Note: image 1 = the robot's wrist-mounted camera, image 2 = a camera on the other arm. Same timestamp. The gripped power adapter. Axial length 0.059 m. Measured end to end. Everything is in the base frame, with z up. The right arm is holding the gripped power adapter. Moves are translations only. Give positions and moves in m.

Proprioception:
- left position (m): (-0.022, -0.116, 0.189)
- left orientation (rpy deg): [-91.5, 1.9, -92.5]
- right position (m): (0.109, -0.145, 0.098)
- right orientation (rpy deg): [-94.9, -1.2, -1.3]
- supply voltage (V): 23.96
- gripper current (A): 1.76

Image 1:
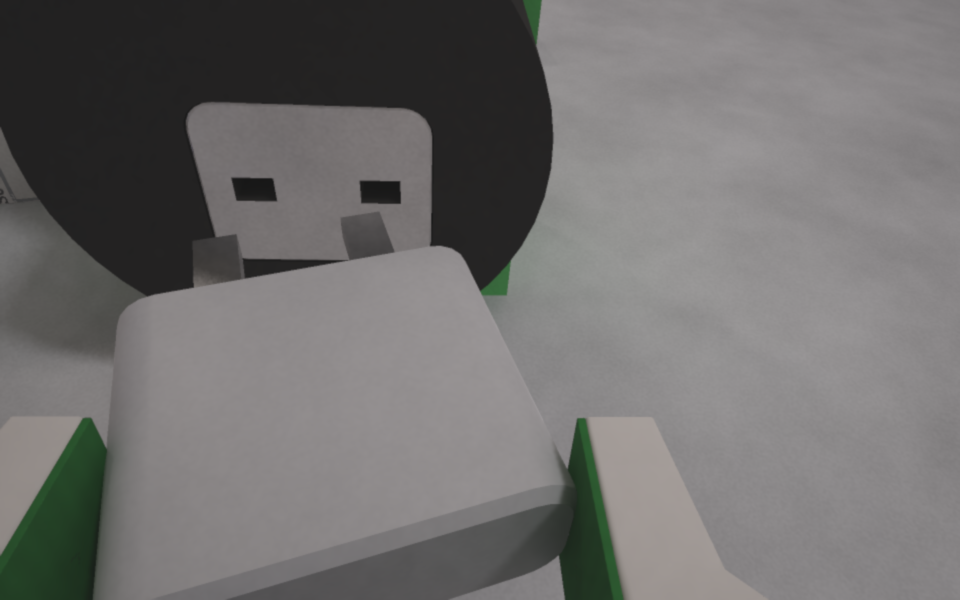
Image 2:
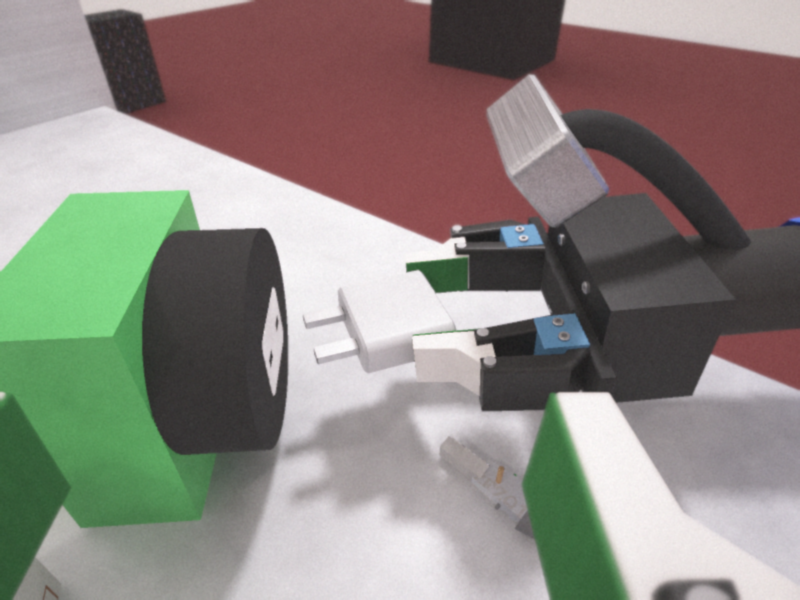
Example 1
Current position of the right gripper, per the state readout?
(0.109, -0.145, 0.098)
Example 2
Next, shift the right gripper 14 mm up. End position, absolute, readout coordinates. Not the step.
(0.109, -0.145, 0.112)
